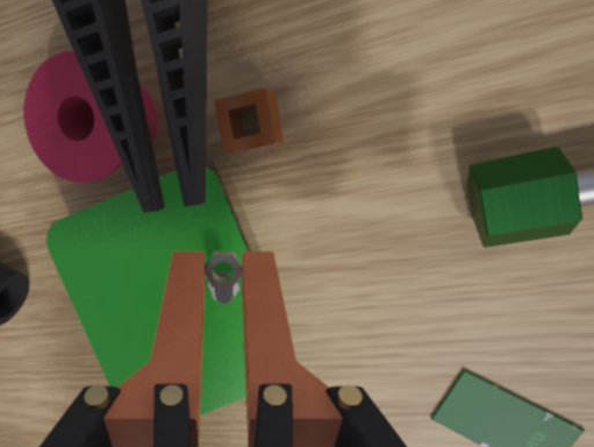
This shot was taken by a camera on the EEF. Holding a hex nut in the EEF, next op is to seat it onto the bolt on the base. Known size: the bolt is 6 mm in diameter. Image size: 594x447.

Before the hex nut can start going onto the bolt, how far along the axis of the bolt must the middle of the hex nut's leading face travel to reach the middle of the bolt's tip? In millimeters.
Hard to tell when looking along the axis: about 9 to 25 mm. A side view would help.

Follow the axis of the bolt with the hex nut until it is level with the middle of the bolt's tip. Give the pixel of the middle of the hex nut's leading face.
(222, 260)

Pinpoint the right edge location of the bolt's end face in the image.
(233, 295)

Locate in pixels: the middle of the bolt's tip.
(224, 295)

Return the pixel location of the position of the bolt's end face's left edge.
(215, 295)

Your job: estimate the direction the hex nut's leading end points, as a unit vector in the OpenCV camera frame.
[0.00, -0.25, 0.97]

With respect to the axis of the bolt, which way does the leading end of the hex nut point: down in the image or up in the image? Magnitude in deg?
Up, 9°

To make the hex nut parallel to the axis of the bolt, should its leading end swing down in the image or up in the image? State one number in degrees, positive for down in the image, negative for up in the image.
9

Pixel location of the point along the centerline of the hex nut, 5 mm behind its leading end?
(223, 272)

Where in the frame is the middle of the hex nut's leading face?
(223, 266)

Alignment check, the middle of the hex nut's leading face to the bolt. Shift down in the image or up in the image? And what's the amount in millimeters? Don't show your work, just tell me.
Down, 11 mm

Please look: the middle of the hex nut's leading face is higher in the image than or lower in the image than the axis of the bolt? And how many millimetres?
Higher, 11 mm

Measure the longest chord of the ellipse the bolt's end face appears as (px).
18 px

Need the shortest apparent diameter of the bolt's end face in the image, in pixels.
18 px
